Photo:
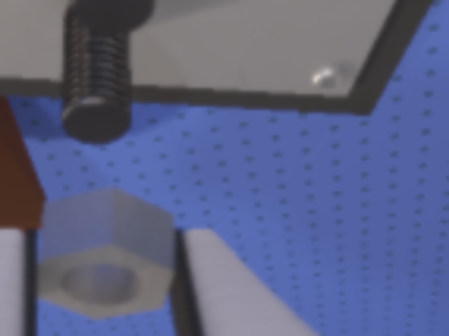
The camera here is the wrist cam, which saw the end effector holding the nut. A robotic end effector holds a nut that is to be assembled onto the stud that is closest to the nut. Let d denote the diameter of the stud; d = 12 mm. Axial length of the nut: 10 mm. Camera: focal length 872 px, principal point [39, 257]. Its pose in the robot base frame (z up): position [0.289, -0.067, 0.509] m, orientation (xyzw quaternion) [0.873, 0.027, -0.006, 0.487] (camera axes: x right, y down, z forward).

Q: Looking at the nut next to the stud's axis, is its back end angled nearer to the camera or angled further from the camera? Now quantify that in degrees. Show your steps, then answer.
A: Leading end at [105, 227]
10 mm back along its center line: [102, 284]
If it were straight, that would be at [105, 284]
The difference has a component of 0.0 px further from the camera
At about 3.41 px/mm, that's 0.0 / 3.41 = 0.0 mm
Its back end leans asin(0.0 / 10) = 0° that way
So: 0°
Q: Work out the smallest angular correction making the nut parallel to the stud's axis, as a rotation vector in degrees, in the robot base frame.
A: [0, 2, 0]
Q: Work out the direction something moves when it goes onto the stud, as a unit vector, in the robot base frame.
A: [0.00, 0.00, -1.00]
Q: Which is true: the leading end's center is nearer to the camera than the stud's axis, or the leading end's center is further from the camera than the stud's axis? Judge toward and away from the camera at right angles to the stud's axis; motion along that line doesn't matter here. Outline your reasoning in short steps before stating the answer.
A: Leading end at [105, 227], stud at [96, 124]
Gap along the axis ≈ 18.7 mm
Pushed straight on, it lands at [105, 132]
Its miss has a component of 8.3 px further from the camera
Scale that way ≈ 4.0 px/mm
Offset = 8.3 / 4.0 = 2.1 mm
So: Further
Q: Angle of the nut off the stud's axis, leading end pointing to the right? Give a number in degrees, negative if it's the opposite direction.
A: 2
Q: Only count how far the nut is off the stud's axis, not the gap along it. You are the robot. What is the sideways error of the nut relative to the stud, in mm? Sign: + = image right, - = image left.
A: +1.4 mm
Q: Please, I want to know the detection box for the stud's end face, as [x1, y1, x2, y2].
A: [60, 100, 131, 146]
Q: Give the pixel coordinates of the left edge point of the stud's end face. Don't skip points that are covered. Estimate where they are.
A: [60, 124]
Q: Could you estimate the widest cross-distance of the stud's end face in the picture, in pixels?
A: 71
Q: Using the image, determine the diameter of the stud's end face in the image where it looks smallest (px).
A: 46
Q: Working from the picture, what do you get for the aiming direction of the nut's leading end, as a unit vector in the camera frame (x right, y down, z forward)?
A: [0.08, -0.85, 0.52]
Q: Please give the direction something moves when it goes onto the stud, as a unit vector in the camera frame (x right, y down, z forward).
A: [0.04, -0.85, 0.53]
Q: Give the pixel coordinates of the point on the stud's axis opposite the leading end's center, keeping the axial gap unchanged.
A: [95, 219]
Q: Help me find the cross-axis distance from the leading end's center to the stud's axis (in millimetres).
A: 2.5
